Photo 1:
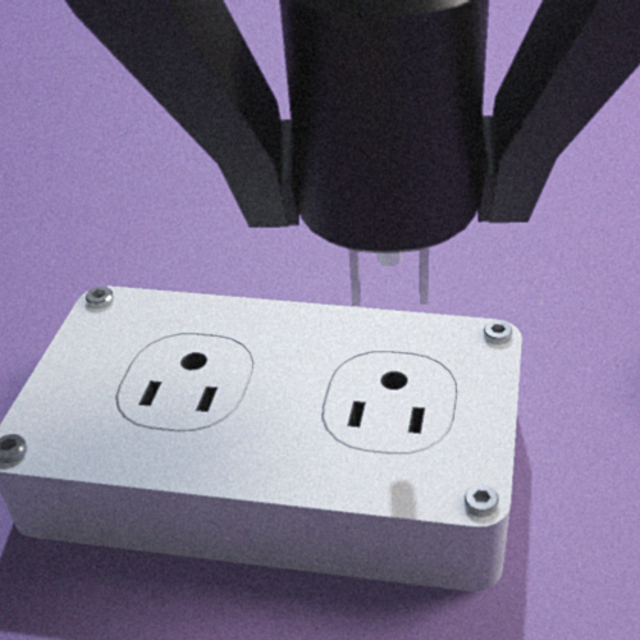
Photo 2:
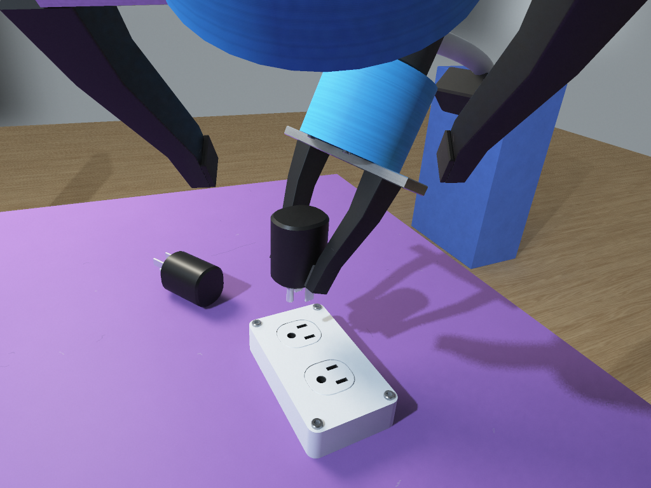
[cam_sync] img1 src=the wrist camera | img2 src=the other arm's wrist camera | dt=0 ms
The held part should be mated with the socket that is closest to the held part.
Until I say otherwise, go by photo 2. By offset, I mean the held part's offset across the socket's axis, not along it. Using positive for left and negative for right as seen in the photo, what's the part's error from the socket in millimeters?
+2.0 mm

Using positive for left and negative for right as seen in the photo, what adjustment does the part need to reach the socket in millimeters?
-2.0 mm

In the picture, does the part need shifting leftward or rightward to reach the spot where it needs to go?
It needs shifting rightward.

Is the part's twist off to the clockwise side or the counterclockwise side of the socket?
counterclockwise

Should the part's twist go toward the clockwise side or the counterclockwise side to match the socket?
clockwise

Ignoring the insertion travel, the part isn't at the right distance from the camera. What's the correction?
Move it farther from the camera.
